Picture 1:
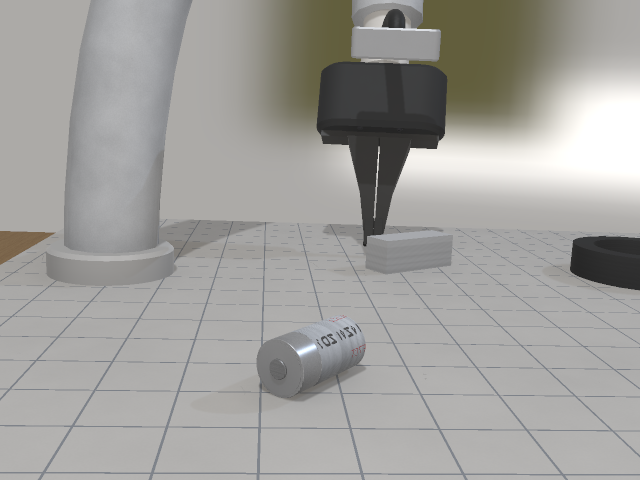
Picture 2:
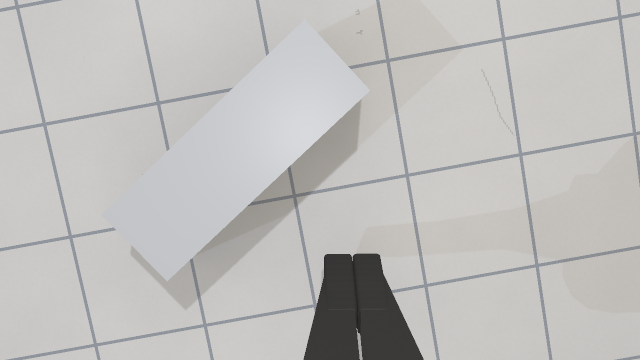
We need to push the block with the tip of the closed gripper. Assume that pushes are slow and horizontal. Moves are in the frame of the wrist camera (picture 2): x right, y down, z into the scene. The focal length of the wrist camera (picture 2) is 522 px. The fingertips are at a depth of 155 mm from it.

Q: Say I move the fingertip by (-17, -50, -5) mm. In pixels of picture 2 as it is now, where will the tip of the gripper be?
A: (294, 93)

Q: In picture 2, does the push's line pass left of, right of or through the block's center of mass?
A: Right of it

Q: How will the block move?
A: It slides, and turns counterclockwise by about 30° (seen from above).
